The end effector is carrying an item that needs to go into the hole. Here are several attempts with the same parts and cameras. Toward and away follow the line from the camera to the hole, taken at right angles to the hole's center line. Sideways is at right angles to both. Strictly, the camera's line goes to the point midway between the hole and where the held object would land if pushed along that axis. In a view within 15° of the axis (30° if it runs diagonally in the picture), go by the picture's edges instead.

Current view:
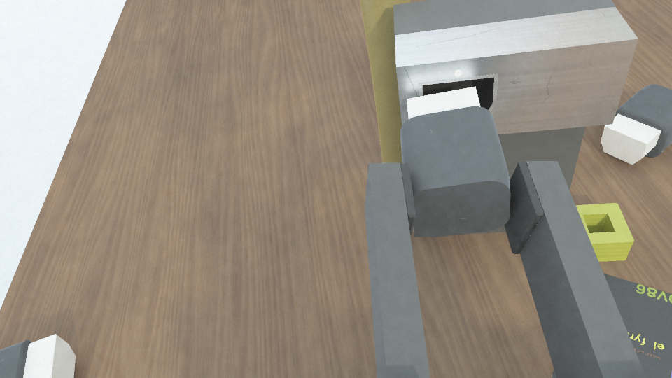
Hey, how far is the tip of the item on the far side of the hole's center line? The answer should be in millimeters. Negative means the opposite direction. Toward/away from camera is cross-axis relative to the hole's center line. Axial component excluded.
1.3
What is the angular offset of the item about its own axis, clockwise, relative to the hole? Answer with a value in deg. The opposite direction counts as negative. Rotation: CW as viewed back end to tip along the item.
-4
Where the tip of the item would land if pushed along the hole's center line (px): (442, 109)

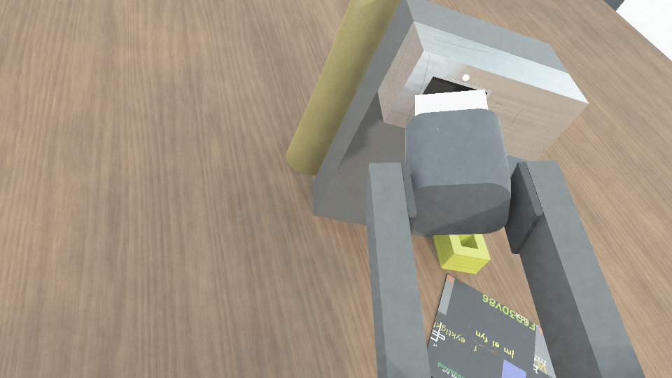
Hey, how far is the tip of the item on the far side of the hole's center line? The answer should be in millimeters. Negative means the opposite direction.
-6.9
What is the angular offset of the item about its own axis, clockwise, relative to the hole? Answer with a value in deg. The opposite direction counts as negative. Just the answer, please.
-31
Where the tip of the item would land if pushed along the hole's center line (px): (441, 88)

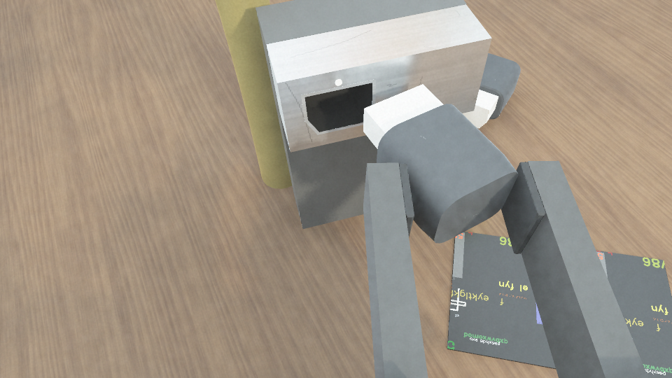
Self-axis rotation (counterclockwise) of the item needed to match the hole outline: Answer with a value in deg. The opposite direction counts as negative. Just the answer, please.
2
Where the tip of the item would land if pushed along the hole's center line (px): (383, 97)
